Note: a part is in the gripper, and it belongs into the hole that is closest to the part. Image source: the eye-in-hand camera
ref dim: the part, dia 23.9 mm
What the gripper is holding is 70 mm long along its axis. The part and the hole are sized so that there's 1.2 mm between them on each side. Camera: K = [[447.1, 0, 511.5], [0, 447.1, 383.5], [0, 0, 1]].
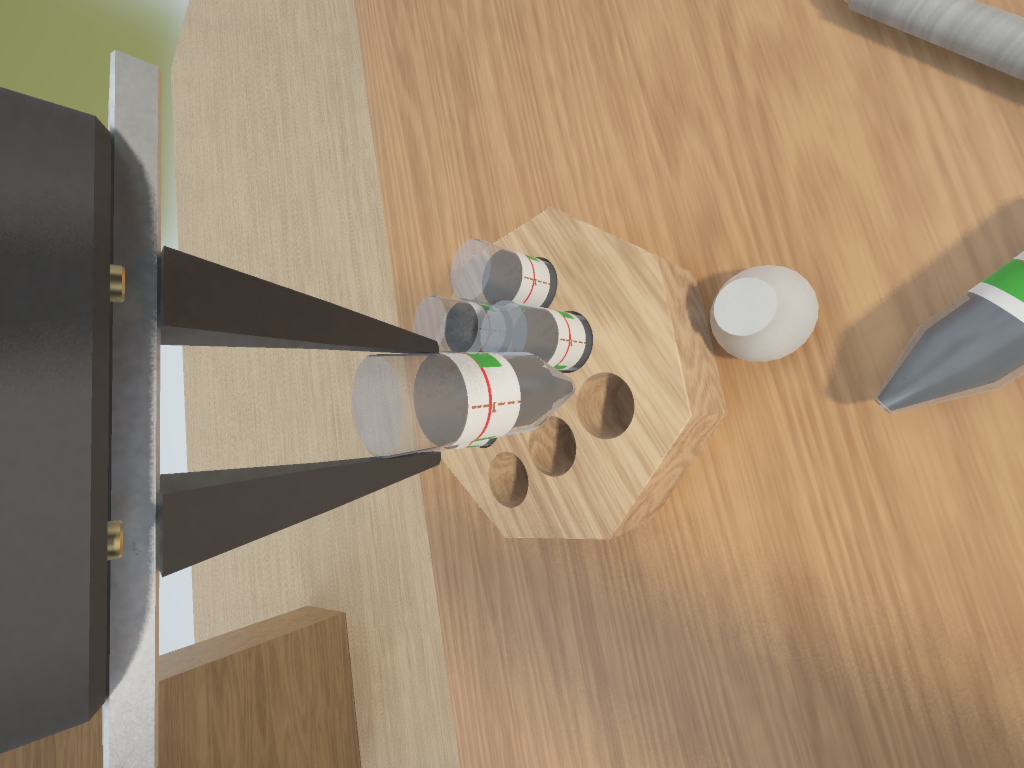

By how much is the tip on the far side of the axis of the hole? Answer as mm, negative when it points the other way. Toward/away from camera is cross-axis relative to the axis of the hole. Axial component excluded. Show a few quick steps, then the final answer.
Tip at [568, 386], hole at [603, 405]
Gap along the axis ≈ 30.8 mm
Pushed straight in, it lands at [616, 387]
Its miss has a component of 12.9 px towards the camera
Scale that way ≈ 2.25 px/mm
Offset = 12.9 / 2.25 = 5.7 mm
=> -5.7

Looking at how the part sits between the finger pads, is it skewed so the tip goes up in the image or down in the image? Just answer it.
Up

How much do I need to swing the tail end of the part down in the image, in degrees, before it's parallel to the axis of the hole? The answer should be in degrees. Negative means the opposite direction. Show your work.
Tip at [568, 386]
50 mm back along its center line: [446, 399]
If it were straight, that would be at [450, 385]
The difference has a component of 14.1 px down in the image
At about 3.9 px/mm, that's 14.1 / 3.9 = 3.6 mm
Its tail end leans asin(3.6 / 50) = 4° that way, so its tip points up in the image
=> -4

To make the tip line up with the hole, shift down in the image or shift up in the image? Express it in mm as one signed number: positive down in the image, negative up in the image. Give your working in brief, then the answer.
Tip at [568, 386], hole at [603, 405]
Gap along the axis ≈ 30.8 mm
Pushed straight in, it lands at [616, 387]
Its miss has a component of 17.9 px up in the image
Scale that way ≈ 2.57 px/mm
Offset = 17.9 / 2.57 = 7.0 mm
=> 7.0

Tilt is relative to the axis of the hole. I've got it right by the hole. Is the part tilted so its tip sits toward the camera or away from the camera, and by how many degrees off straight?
Tip toward the camera, 2°

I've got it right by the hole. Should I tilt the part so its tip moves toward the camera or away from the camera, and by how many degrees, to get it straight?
Tip away from the camera, 2°
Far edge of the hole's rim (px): [576, 405]
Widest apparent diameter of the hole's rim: 67 px
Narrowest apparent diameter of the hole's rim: 57 px
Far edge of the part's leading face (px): [561, 387]
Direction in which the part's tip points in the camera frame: [0.72, -0.06, 0.69]
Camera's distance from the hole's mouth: 18.0 cm
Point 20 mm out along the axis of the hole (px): [573, 406]
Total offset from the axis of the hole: 9.0 mm
